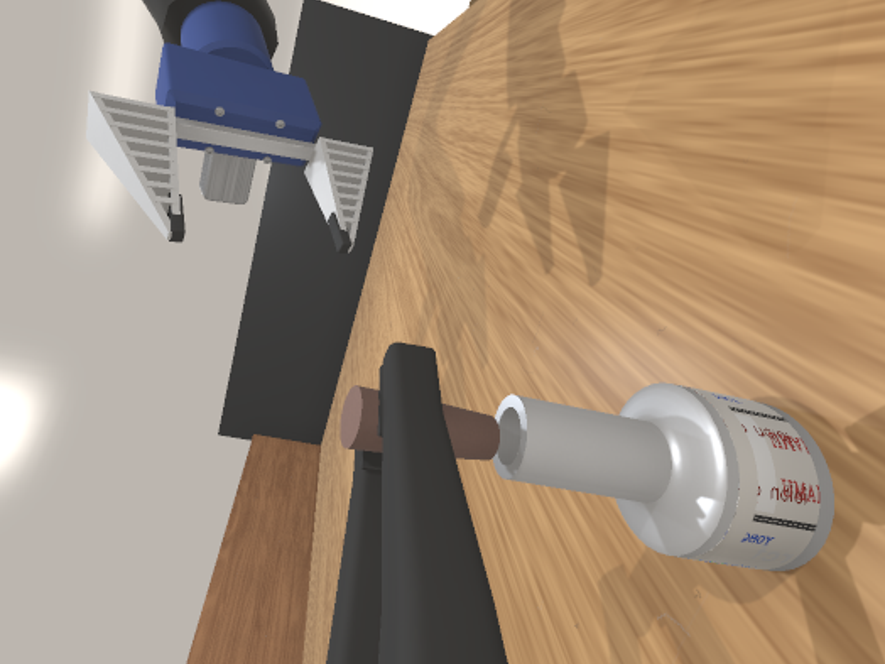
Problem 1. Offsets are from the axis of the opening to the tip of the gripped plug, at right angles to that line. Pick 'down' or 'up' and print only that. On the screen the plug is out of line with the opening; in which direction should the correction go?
up
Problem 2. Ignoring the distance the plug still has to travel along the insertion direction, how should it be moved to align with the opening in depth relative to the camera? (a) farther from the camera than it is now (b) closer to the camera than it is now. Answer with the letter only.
b
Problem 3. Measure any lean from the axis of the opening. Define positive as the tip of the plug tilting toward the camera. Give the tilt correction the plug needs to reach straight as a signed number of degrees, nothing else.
11
